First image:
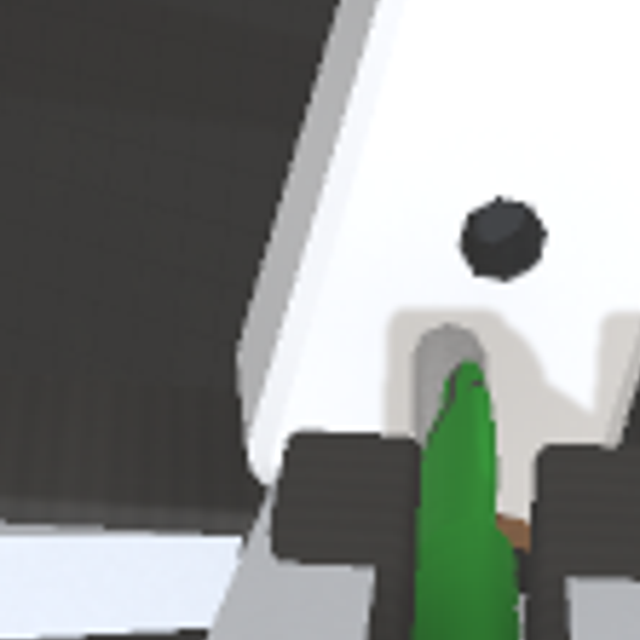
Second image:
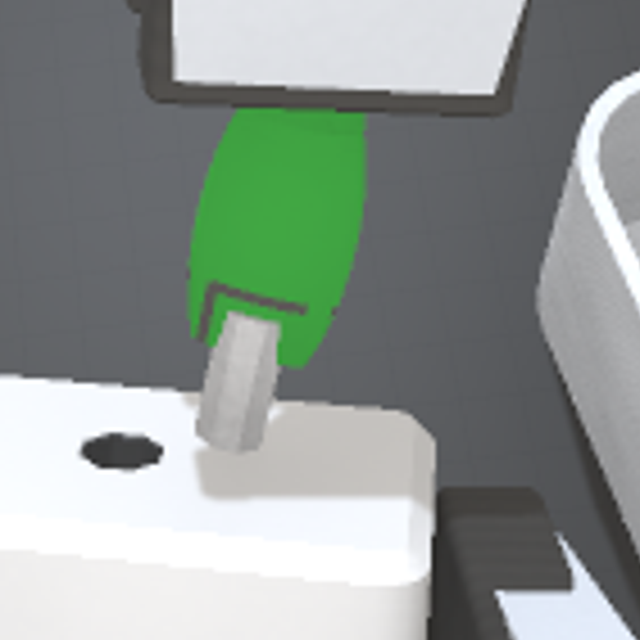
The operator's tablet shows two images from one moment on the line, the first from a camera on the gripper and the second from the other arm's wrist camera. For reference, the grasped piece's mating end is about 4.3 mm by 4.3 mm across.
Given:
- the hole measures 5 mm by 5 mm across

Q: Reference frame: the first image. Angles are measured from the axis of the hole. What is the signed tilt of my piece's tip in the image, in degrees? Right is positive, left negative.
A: 8°
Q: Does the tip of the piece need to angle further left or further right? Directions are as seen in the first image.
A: Further left
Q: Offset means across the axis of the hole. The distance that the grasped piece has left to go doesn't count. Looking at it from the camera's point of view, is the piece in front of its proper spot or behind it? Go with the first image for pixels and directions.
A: behind
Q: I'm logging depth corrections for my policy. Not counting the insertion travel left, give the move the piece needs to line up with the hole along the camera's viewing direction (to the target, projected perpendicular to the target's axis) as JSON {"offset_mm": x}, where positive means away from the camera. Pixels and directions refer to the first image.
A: {"offset_mm": -4.9}
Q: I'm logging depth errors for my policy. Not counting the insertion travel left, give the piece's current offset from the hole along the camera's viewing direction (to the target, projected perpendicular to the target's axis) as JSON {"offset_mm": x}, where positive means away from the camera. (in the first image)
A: {"offset_mm": 4.9}
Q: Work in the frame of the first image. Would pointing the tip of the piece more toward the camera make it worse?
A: Yes
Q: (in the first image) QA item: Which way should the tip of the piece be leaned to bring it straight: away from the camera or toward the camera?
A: The tip should be leaned 7° away from the camera.
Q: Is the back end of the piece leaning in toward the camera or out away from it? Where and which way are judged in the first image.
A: away
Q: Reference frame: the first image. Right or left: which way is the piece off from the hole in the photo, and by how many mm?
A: Left, 5.6 mm
